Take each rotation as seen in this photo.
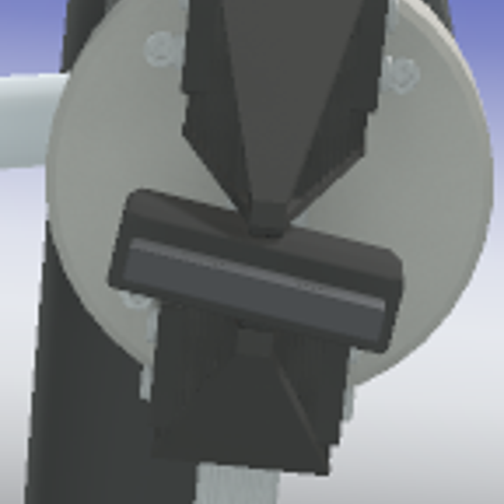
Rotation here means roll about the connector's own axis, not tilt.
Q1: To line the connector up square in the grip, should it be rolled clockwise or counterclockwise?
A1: Counterclockwise
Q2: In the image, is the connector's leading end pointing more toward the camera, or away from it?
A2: Toward
